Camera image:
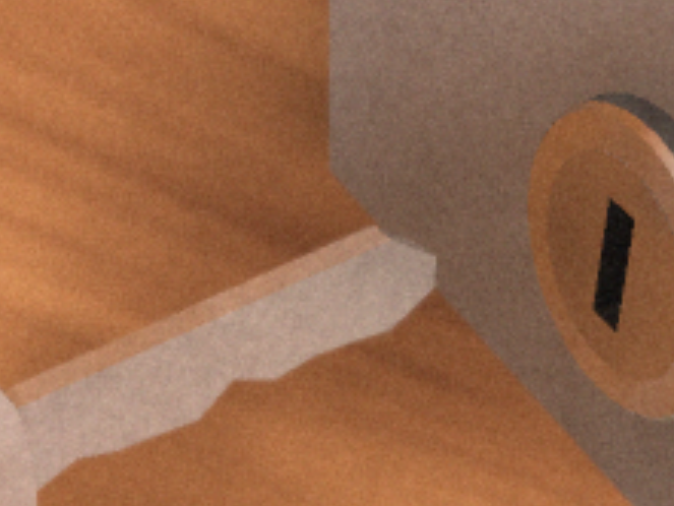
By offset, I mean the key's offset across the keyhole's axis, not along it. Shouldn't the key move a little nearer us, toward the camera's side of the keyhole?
Yes
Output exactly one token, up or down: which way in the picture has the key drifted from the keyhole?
up
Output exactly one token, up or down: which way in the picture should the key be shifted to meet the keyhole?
down
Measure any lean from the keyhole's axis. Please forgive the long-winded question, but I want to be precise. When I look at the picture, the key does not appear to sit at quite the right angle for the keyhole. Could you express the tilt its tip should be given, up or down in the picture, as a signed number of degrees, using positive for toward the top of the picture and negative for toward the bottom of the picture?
-6°
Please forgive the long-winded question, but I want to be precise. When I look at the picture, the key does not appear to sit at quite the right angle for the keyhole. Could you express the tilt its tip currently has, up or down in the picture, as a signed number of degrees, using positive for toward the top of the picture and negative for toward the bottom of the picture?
+6°
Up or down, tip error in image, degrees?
Up 6°
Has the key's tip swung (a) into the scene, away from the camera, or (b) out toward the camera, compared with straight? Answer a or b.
a
